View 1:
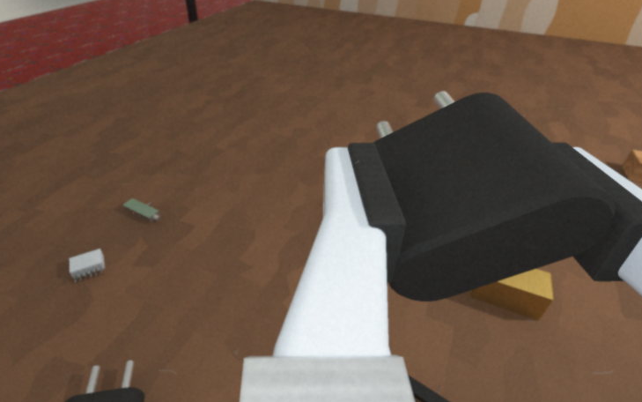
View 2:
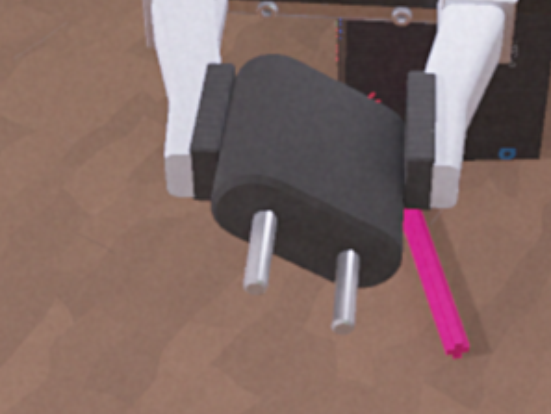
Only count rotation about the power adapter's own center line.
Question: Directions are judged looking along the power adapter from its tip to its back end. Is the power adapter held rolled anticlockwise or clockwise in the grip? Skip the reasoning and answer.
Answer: Clockwise
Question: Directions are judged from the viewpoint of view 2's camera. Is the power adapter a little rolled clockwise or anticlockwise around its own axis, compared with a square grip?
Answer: Clockwise
